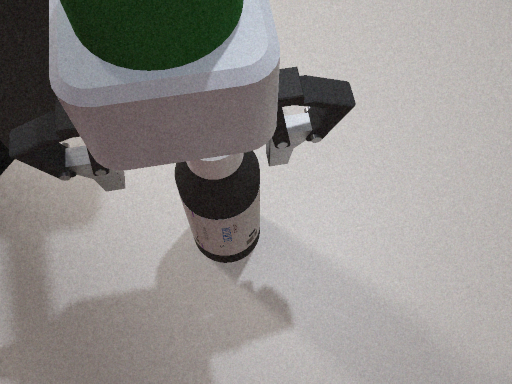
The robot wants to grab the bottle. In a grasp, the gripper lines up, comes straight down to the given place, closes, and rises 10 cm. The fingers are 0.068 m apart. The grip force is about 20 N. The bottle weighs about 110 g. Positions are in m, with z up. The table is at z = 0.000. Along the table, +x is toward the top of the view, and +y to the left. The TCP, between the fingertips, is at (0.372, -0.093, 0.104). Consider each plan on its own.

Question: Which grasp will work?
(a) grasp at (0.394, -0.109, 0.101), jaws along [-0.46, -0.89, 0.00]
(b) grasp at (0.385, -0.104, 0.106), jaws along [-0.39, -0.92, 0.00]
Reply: (b)

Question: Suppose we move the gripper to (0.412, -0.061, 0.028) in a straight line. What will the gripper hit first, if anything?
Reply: The bottle

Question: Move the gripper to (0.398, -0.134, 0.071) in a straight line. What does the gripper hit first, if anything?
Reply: The bottle

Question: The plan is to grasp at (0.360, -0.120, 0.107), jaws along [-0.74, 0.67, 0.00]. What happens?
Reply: The fingers miss it, and close on air.

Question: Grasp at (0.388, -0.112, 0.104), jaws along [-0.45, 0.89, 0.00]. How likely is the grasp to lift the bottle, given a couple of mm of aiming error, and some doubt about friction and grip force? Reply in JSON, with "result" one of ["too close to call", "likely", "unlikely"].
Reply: {"result": "likely"}

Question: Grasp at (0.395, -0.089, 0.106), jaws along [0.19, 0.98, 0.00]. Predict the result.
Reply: A finger catches its edge, and pushes it aside.

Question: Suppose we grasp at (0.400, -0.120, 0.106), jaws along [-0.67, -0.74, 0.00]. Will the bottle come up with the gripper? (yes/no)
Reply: no
